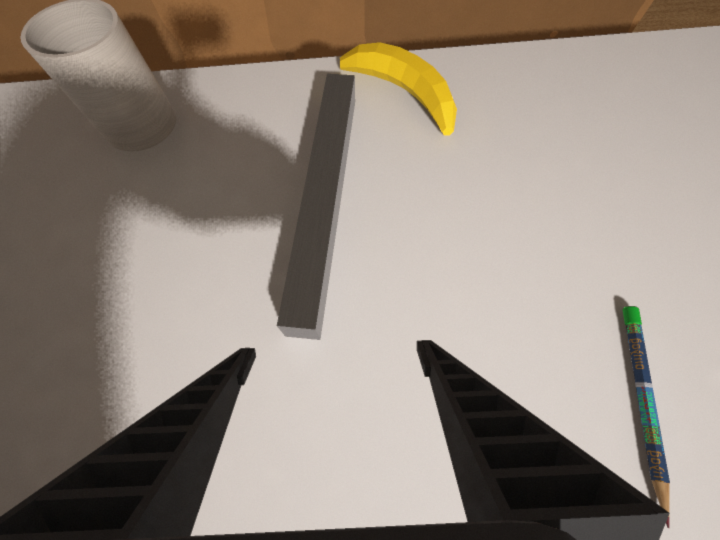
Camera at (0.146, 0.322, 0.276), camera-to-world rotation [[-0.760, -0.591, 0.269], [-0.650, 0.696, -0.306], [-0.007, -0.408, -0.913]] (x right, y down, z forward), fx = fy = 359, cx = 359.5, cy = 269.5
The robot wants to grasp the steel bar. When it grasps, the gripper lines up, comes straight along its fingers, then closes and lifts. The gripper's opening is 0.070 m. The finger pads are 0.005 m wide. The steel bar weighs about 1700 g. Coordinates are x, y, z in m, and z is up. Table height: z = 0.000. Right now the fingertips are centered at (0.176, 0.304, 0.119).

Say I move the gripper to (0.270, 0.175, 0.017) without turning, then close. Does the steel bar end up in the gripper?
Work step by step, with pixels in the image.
Open fingertips: (322, 191) and (402, 188)
Their height above the table: 0.017 m
Way in: a finger hits the steel bar at (318, 199).
Answer: No
